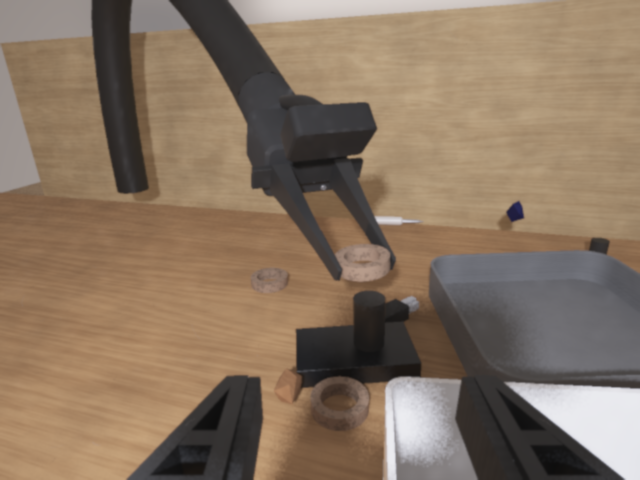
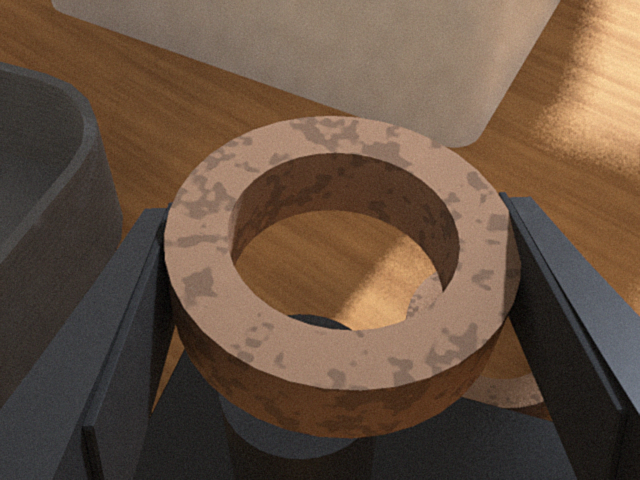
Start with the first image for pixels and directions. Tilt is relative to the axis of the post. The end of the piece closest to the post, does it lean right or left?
It leans right.
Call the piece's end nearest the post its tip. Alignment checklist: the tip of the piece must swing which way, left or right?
left
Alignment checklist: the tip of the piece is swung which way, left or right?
right
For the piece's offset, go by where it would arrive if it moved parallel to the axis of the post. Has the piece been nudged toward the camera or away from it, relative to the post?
Toward it
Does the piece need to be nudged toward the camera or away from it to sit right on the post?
Away from it
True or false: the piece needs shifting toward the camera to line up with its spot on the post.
False
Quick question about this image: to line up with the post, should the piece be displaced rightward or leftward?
It should be displaced rightward.
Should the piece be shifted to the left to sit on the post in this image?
No
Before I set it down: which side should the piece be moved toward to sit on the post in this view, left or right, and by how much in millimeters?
Right, 4.5 millimeters
